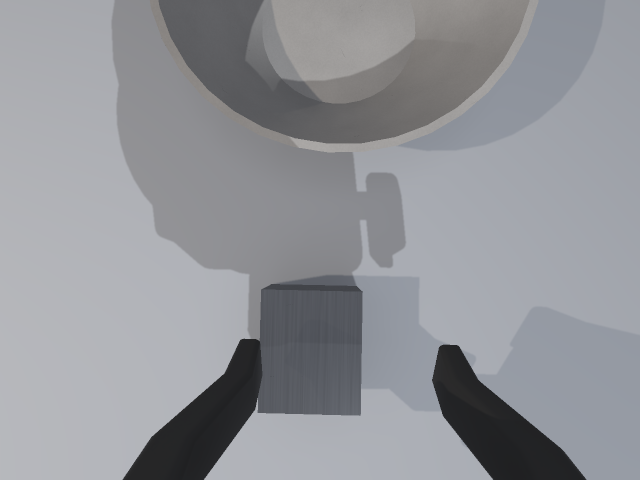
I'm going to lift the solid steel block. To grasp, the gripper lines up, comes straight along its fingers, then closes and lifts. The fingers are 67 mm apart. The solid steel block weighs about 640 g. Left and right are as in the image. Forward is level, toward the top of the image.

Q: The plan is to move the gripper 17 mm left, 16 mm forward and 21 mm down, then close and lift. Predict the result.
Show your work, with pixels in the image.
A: Open fingertips: (231, 311) and (382, 315)
Their height above the table: 34 mm
Way in: clear.
The fingers overlap it by 6 mm from their tips.
Width at the pads: 44 mm
Once gripped, the pads press on it head-on.
Weight: about 640 g
Center of mass: (311, 343)
The pads can hold that.
Answer: It's held firmly, and lifts cleanly.
